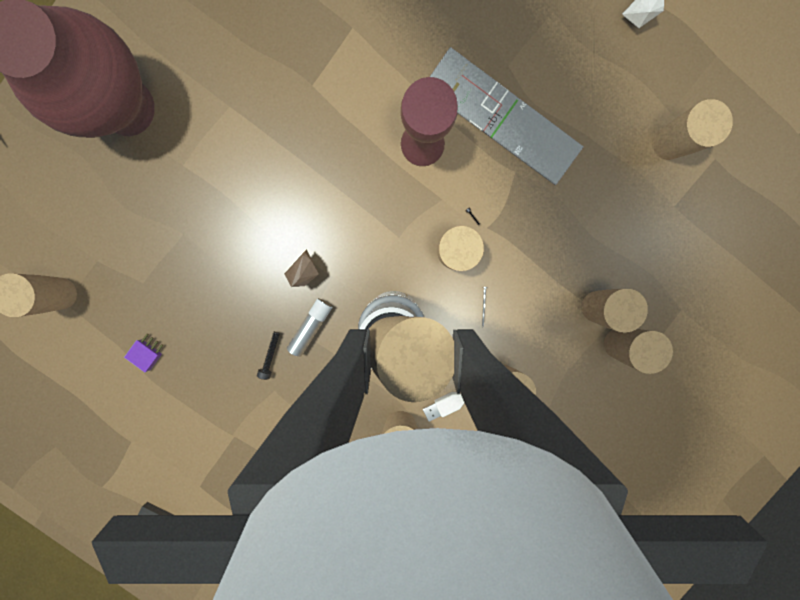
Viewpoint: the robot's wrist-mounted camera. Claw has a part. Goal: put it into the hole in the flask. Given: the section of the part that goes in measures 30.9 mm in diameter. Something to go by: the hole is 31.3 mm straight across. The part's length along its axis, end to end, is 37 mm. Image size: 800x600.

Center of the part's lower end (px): (390,344)
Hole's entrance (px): (391,341)
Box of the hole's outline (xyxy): [361, 312, 420, 370]
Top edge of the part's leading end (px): (390,317)
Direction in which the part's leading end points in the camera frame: [-0.31, -0.04, 0.95]
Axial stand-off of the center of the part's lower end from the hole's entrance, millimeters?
Unclear from nearly end-on: probably 9 to 28 mm. A look from the side would help.
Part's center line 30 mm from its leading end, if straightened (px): (389,359)
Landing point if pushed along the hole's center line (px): (391,339)
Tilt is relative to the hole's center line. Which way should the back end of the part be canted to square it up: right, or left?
It should be canted left.
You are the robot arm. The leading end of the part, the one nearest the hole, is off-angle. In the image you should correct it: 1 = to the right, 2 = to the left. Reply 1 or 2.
1
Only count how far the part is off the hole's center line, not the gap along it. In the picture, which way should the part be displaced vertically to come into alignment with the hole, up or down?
Down
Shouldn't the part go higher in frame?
No
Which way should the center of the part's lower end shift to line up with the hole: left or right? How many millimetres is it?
0.0 mm
